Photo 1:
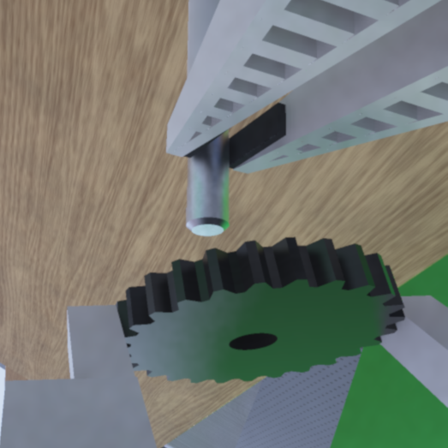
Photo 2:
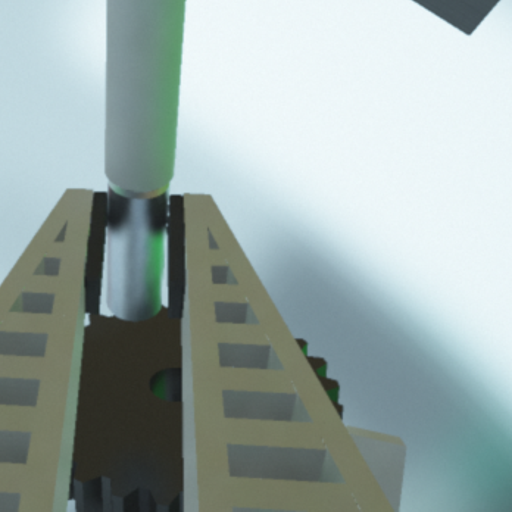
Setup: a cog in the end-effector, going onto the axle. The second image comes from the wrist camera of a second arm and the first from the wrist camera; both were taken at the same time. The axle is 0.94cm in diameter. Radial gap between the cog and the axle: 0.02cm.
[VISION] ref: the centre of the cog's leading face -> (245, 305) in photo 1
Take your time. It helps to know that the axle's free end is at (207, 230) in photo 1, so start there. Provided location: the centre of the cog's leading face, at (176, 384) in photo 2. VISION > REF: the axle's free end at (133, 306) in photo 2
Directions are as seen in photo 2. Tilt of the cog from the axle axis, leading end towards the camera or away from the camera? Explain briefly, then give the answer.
Leading end at (176, 384)
10 mm back along its center line: (176, 429)
If it were straight, that would be at (173, 420)
The difference has a component of 9.7 px towards the camera
At about 4.5 px/mm, that's 9.7 / 4.5 = 2.2 mm
Its back end leans asin(2.2 / 10) = 13° that way, so its leading end points away from the camera
Answer: away
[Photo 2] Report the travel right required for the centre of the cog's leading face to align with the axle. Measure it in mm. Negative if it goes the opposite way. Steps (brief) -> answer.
Leading end at (176, 384), axle at (133, 306)
Gap along the axis ≈ 16.6 mm
Pushed straight on, it lands at (182, 317)
Its miss has a component of 49.1 px right
Scale that way ≈ 5.98 px/mm
Offset = 49.1 / 5.98 = 8.2 mm
Answer: -8.2
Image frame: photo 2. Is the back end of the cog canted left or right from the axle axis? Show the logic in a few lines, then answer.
Leading end at (176, 384)
10 mm back along its center line: (176, 429)
If it were straight, that would be at (173, 420)
The difference has a component of 3.6 px right
At about 5.48 px/mm, that's 3.6 / 5.48 = 0.7 mm
Its back end leans asin(0.7 / 10) = 4° that way, so its leading end points left
Answer: right
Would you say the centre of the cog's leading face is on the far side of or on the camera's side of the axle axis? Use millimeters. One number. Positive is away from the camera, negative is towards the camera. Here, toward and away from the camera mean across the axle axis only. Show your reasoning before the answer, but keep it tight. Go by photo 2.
Photo 2: leading end at (176, 384), axle at (133, 306)
Photo 1: leading end at (245, 305), axle at (207, 230)
Let g be the gap along the axis, d the offset away from photo 2's camera, and s the offset to the right in photo 2
s ≈ 8.2 mm
In photo 2 it looks 13.3 mm out along the axis: 0.71 g - 0.7 d + 0.03 s = 13.3
In photo 1 it looks 16.3 mm out along the axis: 0.93 g + 0.32 d + 0.18 s = 16.3
Solving: g = 16.6 mm, d = -1.8 mm
Answer: -1.8
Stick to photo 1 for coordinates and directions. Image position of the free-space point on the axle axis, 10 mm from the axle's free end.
(207, 272)
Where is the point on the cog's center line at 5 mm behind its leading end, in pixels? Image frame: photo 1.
(249, 327)
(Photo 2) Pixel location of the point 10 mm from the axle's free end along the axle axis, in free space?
(132, 347)
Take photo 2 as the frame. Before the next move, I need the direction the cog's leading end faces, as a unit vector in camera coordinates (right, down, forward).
[-0.04, -0.93, -0.37]
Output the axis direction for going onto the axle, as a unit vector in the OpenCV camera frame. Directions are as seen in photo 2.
[0.00, -0.83, -0.56]
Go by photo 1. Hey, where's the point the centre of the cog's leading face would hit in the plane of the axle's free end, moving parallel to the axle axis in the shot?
(244, 234)
